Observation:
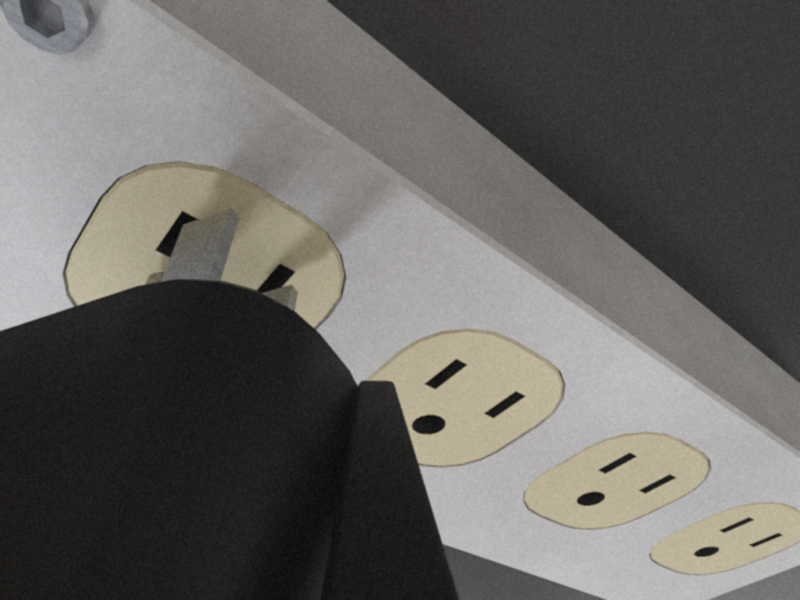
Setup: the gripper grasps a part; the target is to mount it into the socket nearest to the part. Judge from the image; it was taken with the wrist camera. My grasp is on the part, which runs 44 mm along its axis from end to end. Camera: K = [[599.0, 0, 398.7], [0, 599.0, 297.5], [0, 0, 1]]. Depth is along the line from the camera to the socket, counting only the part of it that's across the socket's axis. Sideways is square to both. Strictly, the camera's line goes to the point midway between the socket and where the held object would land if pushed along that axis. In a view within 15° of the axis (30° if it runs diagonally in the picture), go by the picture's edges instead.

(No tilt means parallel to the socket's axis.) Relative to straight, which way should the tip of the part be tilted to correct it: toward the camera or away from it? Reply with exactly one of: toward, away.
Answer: away

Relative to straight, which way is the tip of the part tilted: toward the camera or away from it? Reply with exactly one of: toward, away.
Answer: toward

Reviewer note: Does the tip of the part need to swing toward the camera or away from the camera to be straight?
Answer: The tip needs to swing 6° away from the camera.

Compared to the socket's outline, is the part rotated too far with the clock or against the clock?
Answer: with

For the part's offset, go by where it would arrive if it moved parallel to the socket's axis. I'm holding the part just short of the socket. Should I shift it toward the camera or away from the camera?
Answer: I should shift it away from the camera.

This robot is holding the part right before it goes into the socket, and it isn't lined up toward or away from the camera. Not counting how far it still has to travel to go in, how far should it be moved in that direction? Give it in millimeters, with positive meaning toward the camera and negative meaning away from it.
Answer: -4.1 mm

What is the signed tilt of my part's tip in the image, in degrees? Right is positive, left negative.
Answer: 2°
